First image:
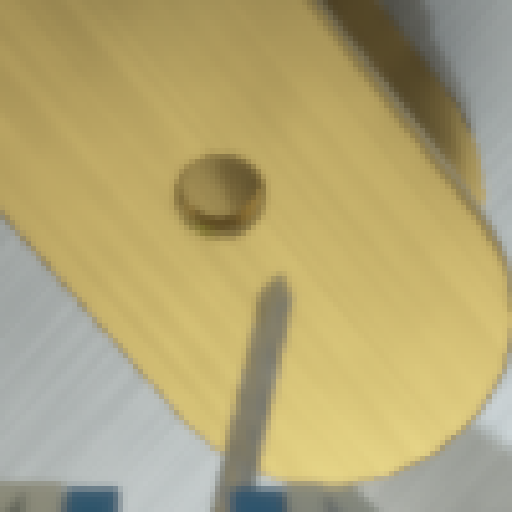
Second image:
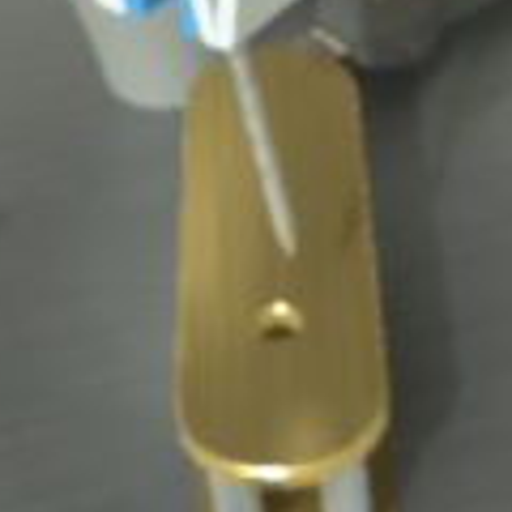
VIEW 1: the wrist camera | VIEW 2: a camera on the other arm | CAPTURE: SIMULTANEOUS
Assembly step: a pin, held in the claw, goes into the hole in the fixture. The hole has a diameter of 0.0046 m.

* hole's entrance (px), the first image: (220, 196)
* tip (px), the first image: (280, 274)
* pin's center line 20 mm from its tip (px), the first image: (243, 452)
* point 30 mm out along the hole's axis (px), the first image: (228, 428)
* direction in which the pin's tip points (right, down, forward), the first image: [0.10, -0.51, 0.86]
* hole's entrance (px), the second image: (277, 322)
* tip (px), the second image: (291, 254)
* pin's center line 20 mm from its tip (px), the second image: (250, 97)
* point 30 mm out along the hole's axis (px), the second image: (249, 103)
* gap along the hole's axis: 11.5 mm
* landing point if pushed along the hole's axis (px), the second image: (300, 333)
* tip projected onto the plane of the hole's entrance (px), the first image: (274, 195)

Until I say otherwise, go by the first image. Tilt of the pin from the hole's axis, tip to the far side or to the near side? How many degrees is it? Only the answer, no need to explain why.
near side, 1°

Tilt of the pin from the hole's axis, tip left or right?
right

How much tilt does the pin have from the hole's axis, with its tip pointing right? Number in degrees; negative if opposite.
+7

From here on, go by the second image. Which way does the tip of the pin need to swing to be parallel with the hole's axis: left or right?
left

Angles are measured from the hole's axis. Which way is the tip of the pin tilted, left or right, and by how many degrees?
Right, 7 degrees
